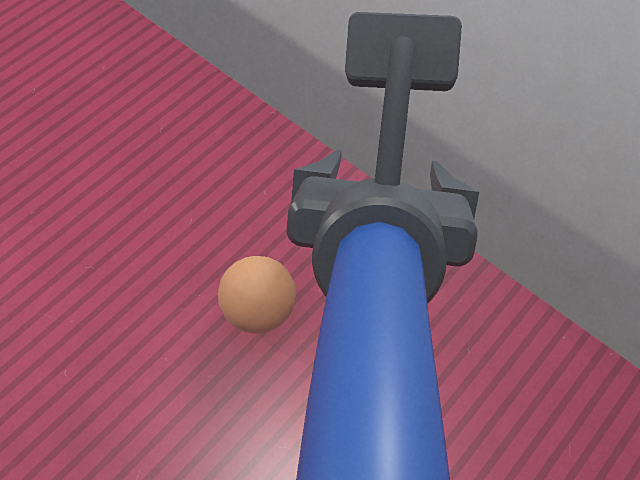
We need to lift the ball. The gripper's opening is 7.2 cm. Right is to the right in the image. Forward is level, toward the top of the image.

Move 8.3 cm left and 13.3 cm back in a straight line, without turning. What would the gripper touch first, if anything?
The ball
